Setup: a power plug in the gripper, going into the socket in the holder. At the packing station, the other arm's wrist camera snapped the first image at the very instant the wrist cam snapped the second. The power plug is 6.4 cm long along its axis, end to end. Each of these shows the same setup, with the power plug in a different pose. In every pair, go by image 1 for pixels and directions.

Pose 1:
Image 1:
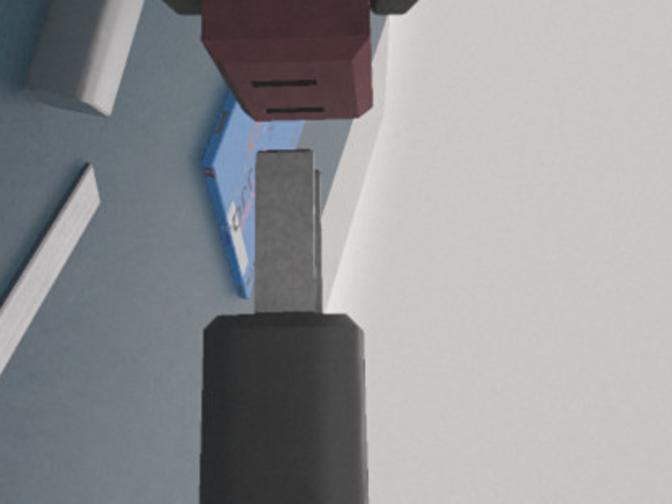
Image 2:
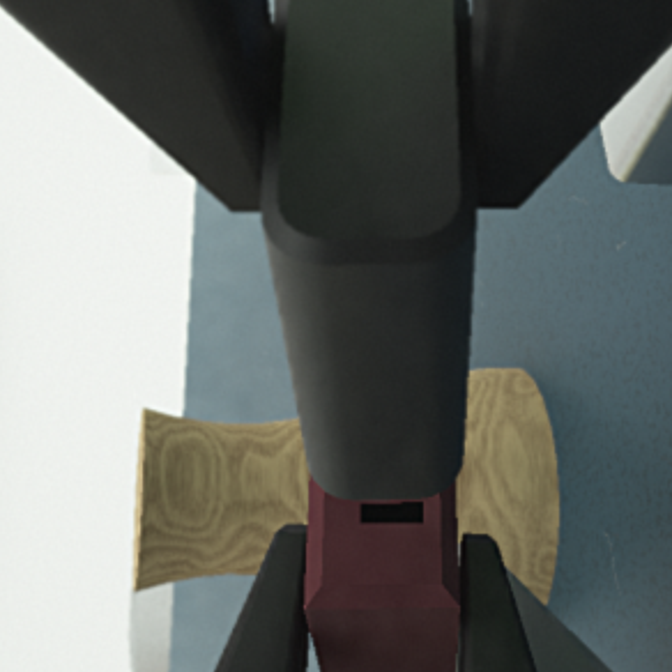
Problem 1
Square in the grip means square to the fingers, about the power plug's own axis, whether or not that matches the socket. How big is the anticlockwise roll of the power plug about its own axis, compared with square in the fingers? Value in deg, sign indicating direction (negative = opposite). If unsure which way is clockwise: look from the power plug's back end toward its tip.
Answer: 0
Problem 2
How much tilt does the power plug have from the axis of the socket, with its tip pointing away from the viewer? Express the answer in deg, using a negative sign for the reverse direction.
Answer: 0
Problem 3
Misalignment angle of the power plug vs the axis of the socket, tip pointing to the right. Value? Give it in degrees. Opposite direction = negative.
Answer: 0
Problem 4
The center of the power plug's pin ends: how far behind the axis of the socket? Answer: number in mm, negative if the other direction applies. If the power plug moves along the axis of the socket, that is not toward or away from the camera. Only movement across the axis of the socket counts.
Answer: 0.0
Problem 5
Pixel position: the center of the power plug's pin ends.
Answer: [290, 160]
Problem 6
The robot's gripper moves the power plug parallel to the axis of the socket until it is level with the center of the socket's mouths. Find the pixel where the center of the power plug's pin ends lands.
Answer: [289, 97]

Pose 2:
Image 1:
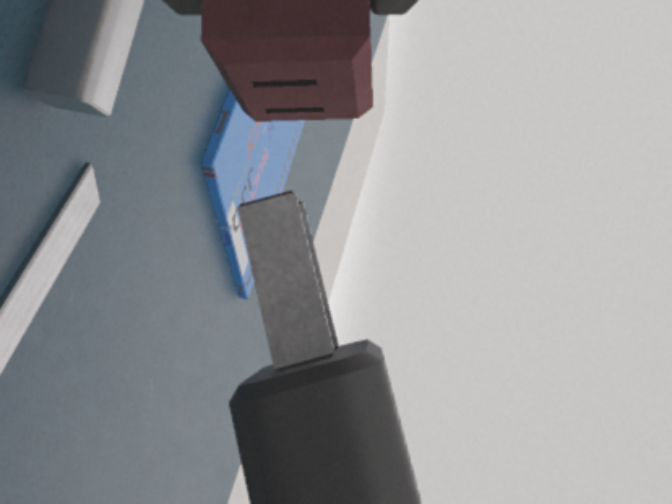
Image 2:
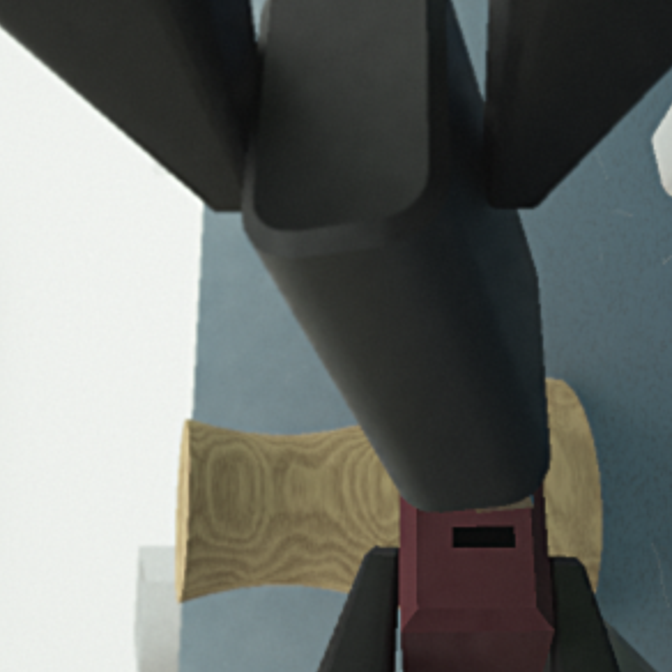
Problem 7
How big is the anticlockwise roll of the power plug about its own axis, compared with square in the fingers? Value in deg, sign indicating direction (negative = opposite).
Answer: 0
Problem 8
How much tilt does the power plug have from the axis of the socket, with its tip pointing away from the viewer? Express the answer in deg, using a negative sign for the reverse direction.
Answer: -2
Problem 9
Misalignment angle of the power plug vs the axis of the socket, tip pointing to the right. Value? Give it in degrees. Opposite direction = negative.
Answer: -14
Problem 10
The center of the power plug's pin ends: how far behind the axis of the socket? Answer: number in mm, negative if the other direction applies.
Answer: -0.8
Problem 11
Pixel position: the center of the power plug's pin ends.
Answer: [272, 202]
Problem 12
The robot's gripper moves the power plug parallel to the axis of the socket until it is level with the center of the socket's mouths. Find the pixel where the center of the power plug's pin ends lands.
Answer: [272, 95]

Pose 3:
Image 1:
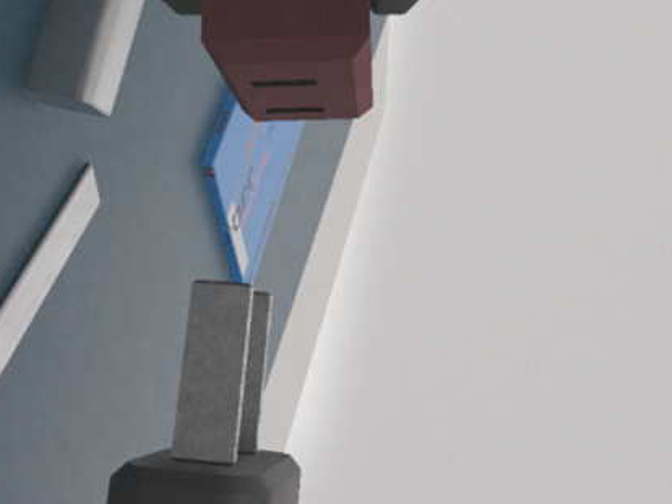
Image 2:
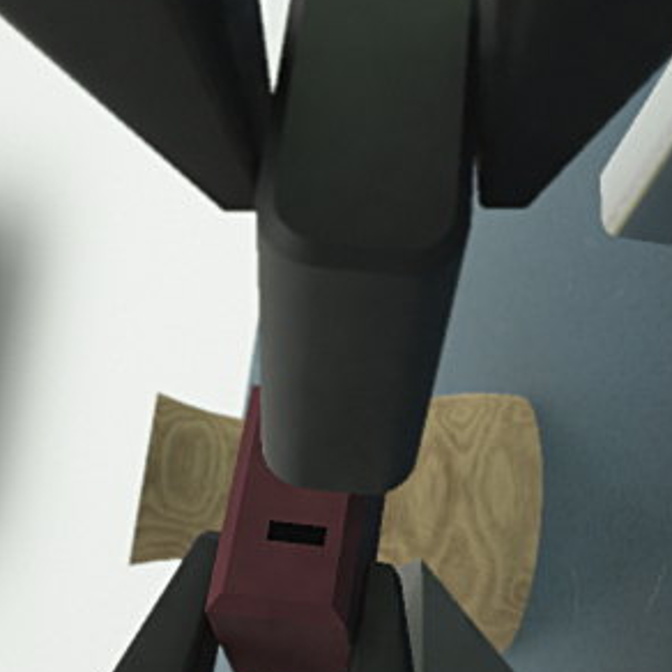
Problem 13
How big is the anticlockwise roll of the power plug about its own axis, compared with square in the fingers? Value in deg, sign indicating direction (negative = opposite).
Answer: -5
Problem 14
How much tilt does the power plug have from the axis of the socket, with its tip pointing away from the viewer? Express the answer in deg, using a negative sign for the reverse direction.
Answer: 0
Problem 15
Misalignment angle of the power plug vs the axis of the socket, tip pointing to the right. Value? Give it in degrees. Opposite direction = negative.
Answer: 6
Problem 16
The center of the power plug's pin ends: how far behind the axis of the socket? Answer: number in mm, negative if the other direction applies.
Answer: 0.4
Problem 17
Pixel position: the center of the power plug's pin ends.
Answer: [235, 286]
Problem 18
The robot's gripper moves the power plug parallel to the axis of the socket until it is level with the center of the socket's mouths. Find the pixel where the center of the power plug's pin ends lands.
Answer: [237, 98]

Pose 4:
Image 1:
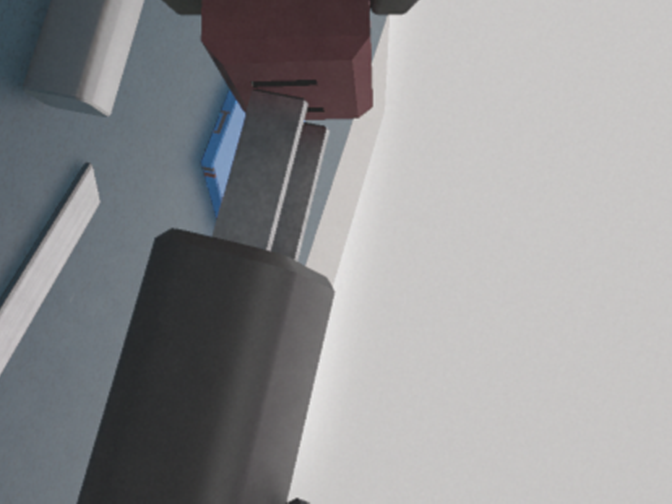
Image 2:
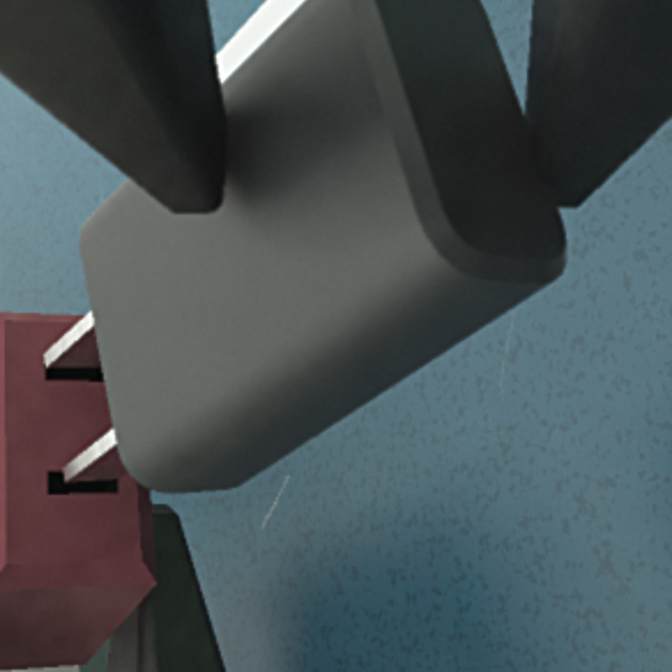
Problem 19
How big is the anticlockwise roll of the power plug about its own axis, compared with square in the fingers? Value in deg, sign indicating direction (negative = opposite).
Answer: 20
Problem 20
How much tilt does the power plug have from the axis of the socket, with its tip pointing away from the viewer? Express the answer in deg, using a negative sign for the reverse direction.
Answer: -2
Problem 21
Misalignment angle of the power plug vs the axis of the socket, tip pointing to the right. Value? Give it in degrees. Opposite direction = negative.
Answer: 15
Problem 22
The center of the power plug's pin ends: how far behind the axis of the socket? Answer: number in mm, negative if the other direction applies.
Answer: 0.2
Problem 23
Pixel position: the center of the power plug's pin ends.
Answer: [293, 109]
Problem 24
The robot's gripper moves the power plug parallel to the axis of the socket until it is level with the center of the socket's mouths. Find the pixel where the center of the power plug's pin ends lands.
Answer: [293, 98]

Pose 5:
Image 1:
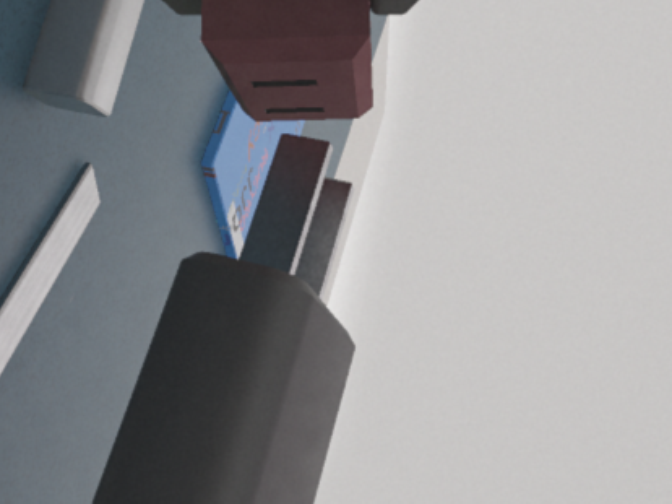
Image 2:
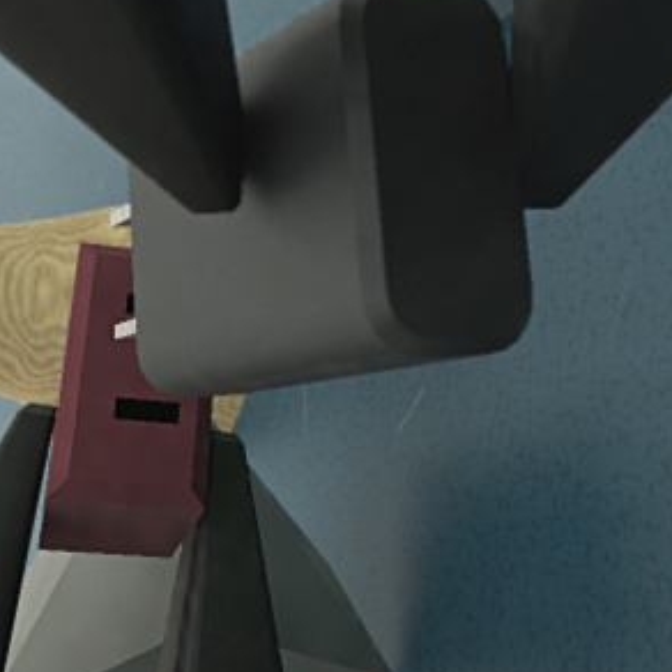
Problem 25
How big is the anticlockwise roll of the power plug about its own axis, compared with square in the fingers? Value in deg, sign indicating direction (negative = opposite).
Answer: 5
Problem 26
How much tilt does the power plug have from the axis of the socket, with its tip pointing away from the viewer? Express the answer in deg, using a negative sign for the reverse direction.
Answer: 9
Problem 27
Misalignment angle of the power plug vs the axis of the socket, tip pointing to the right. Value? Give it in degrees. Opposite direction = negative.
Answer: 18
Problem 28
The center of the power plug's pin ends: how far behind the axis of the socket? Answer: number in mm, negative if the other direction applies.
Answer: 7.3
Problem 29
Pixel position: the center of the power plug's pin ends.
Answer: [320, 159]
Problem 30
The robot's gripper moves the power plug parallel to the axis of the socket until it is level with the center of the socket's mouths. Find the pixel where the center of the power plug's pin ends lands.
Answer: [319, 111]

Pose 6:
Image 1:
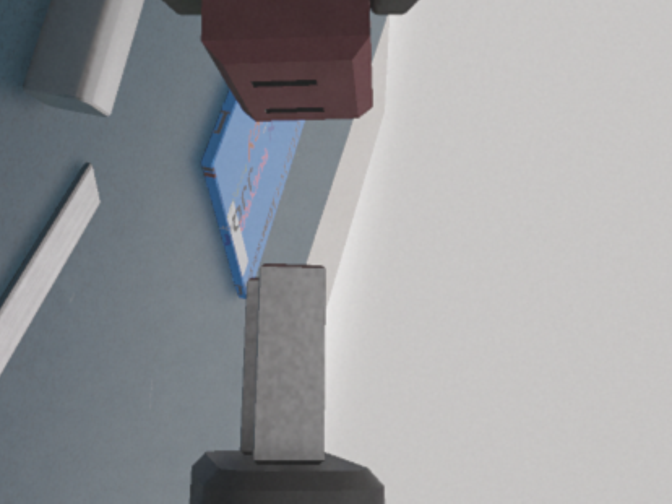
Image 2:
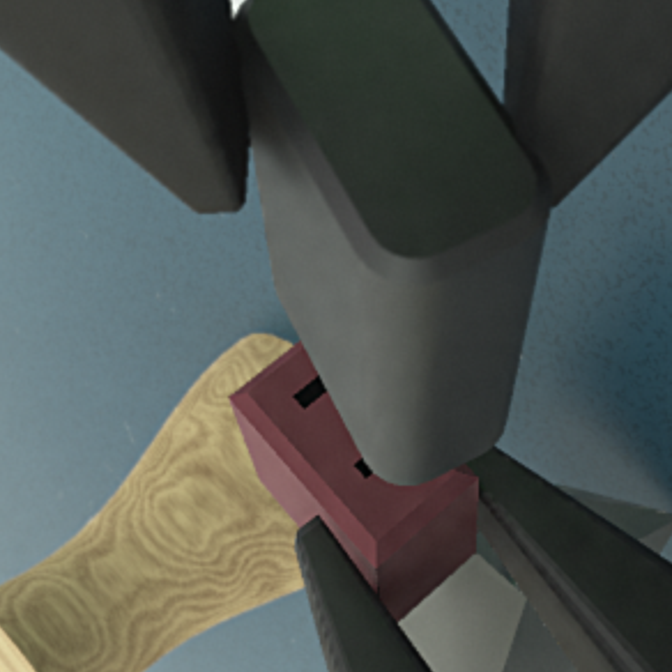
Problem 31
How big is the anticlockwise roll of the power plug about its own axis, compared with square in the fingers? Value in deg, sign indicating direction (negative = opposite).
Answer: 27
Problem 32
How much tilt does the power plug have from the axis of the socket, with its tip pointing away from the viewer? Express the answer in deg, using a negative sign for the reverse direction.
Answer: 2
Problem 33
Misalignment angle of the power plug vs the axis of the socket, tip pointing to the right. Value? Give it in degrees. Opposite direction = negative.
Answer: 2
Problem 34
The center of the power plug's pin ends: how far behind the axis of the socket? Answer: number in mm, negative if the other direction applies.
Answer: -9.2
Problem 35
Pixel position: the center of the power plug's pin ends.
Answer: [284, 271]
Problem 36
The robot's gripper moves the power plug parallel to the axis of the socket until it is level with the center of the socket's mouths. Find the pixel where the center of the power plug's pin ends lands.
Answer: [283, 76]
